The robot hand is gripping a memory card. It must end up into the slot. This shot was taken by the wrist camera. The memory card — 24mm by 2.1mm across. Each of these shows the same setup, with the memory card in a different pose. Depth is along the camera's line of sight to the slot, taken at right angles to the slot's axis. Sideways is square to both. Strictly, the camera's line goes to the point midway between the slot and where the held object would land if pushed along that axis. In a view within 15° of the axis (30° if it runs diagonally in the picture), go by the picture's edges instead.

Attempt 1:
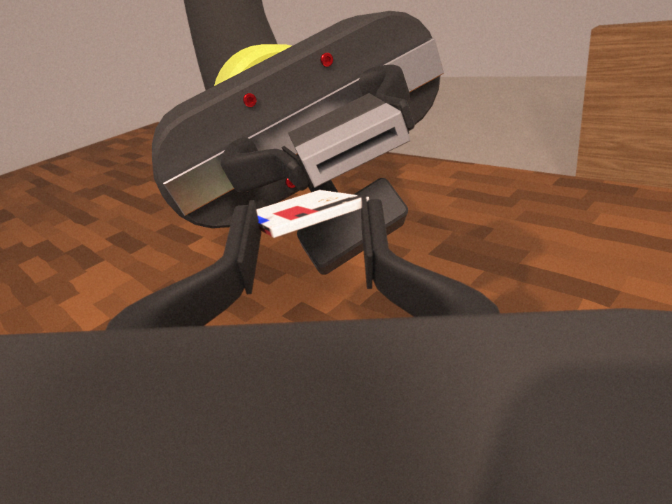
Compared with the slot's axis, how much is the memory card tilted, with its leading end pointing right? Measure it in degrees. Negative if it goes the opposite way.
-17.4
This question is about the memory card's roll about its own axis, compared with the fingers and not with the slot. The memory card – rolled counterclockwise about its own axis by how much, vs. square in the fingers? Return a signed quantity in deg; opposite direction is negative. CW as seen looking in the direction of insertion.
+11.8
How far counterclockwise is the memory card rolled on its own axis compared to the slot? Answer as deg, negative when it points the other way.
-13.4
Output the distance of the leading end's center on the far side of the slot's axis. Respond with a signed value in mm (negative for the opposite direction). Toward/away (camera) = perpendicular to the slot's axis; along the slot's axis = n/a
+1.8
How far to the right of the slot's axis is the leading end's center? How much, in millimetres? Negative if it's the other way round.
-26.4
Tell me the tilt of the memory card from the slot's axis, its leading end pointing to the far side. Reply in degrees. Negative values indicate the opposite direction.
+9.1
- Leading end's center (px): (282, 205)
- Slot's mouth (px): (357, 150)
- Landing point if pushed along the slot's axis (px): (281, 201)
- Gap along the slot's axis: 3.2 mm

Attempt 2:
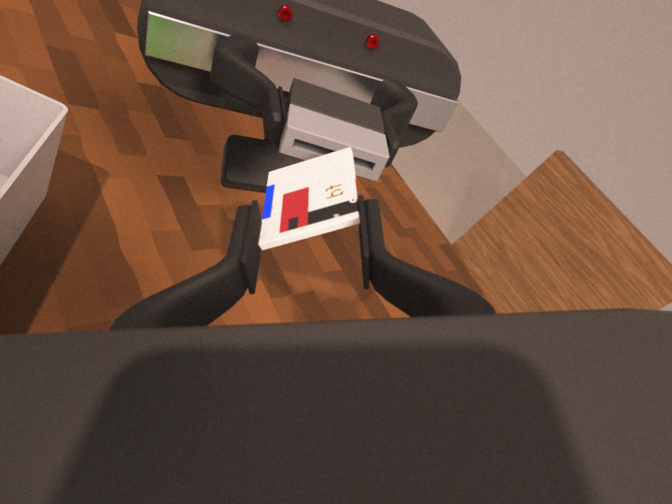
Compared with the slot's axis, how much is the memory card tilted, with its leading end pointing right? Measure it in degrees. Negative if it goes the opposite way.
-0.9
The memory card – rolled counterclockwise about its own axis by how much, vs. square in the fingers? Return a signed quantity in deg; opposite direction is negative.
+15.1
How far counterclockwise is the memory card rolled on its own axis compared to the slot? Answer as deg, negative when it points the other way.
+37.6
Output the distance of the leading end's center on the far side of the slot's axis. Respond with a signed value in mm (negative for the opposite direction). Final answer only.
-2.0
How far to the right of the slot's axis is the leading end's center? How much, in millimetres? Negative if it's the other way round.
-6.8
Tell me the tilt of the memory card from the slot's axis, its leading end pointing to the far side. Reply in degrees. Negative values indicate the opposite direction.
+2.2
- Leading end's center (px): (310, 162)
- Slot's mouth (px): (334, 155)
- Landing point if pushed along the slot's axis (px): (311, 149)
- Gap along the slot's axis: 7.1 mm

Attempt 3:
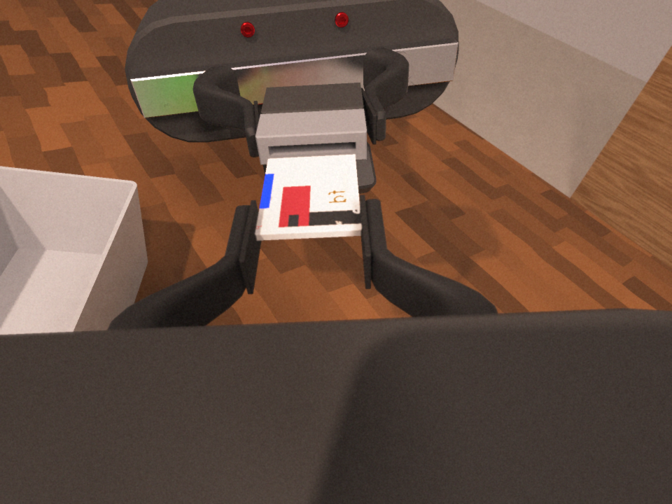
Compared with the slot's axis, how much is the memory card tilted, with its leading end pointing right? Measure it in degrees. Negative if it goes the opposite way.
0.0
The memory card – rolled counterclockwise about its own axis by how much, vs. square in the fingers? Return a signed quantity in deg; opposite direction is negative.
0.0
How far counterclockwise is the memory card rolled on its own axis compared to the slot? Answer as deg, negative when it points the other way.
0.0
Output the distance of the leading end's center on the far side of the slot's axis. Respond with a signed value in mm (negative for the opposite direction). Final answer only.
0.0
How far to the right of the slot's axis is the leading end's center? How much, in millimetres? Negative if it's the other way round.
0.0
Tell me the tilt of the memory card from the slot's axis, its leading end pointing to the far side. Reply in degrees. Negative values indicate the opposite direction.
0.0
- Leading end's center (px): (311, 159)
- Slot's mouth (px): (312, 148)
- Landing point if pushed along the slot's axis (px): (312, 148)
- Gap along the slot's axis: 5.7 mm

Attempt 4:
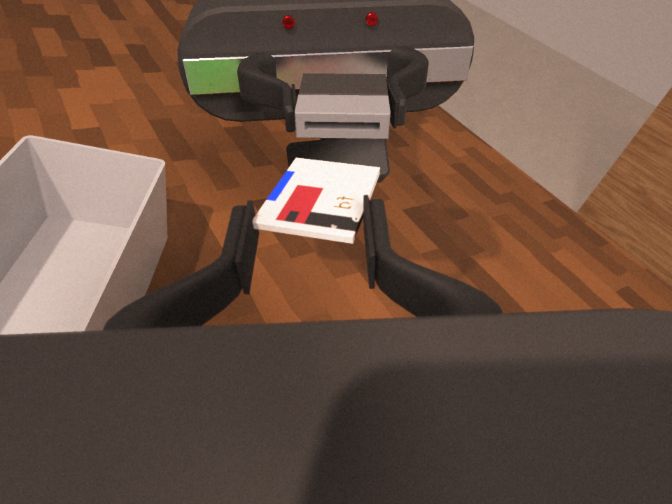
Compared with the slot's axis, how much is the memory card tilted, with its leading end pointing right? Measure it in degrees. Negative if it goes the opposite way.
+13.2
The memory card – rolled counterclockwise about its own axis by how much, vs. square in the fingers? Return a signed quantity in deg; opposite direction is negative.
-2.0
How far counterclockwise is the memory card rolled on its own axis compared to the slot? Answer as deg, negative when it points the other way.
+1.2
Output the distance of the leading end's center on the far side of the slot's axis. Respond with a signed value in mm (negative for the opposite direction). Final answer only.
-3.6
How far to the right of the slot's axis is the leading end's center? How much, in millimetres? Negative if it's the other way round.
-0.9
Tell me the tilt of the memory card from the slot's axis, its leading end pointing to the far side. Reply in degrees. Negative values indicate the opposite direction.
+2.4
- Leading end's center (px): (337, 165)
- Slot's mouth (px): (342, 126)
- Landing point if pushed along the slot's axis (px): (340, 116)
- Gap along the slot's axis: 30.2 mm

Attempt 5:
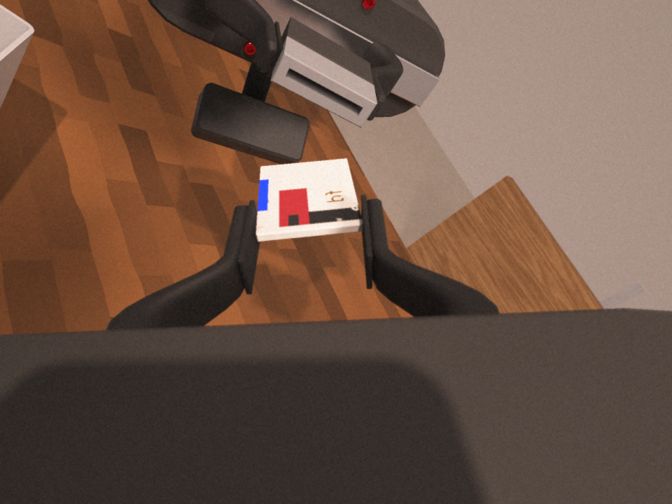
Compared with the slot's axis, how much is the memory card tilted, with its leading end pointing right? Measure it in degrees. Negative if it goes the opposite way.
-4.3
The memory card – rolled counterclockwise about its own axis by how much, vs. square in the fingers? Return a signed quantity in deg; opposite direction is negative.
+0.2
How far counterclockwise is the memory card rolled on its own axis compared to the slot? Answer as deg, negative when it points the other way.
+32.2
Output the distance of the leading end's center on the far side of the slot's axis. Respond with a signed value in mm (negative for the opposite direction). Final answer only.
+11.4
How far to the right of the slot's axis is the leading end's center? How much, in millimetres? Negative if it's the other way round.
-5.2
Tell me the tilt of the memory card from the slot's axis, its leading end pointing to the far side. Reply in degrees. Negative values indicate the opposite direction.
+4.6
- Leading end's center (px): (304, 165)
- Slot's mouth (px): (325, 92)
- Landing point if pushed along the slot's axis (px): (306, 127)
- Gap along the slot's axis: 22.3 mm

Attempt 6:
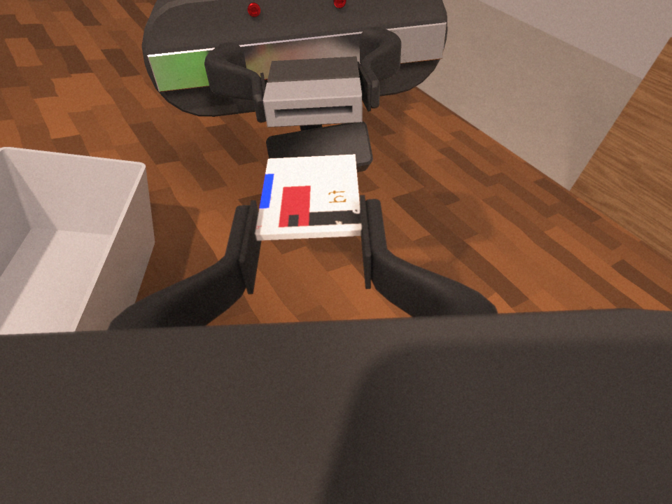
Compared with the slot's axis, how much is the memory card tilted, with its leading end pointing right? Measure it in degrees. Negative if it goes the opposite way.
+0.1
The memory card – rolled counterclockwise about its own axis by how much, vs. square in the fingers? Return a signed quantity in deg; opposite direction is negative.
0.0
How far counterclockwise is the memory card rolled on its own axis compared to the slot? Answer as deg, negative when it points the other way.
0.0
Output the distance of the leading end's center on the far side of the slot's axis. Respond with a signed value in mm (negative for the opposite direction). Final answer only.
+0.4
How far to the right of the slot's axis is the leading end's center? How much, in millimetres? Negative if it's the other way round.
+0.1
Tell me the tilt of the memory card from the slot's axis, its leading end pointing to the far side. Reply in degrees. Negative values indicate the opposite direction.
+0.1
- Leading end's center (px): (311, 159)
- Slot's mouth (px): (313, 112)
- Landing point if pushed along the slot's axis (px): (313, 113)
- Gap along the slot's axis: 27.8 mm

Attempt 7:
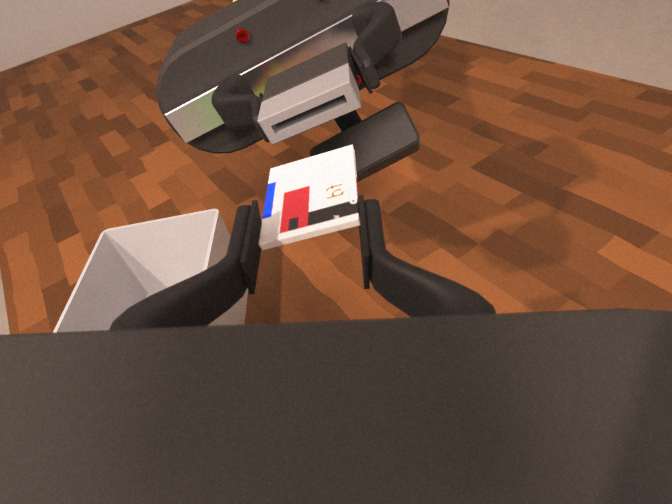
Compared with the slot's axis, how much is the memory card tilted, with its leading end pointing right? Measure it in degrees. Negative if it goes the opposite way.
0.0
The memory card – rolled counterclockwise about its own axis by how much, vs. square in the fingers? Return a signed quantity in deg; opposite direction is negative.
+15.2
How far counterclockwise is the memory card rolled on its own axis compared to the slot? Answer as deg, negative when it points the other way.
-5.8
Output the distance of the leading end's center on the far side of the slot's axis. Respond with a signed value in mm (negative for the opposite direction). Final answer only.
+2.2
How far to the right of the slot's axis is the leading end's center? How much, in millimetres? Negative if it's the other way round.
+1.6
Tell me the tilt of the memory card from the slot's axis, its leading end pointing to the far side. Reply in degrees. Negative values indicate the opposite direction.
0.0
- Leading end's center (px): (312, 159)
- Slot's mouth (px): (308, 114)
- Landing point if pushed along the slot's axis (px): (313, 121)
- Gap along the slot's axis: 22.0 mm

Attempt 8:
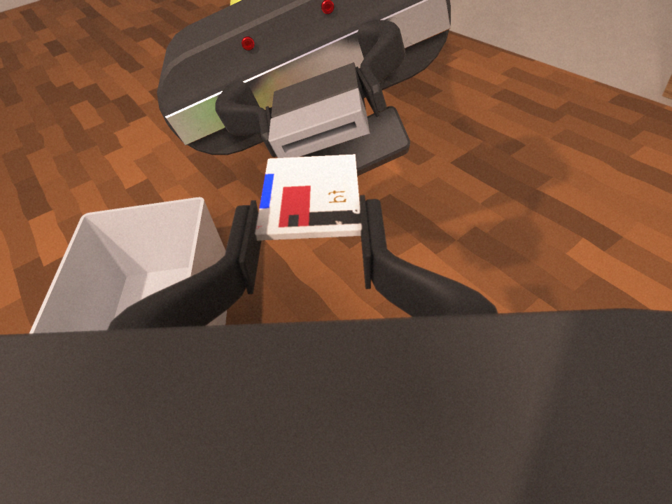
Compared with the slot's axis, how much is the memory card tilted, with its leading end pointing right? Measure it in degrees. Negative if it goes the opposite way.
+1.5
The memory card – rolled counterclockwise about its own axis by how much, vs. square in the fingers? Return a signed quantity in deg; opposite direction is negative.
0.0
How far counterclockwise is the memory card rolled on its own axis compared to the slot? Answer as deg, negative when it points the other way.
-16.9
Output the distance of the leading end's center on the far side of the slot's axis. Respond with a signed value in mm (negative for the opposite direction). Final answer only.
-6.6
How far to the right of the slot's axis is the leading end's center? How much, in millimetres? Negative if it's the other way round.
-2.3
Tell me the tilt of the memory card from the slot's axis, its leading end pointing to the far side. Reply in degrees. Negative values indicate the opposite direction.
+3.3
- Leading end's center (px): (311, 159)
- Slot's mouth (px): (319, 137)
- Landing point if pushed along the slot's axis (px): (311, 119)
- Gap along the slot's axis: 21.3 mm
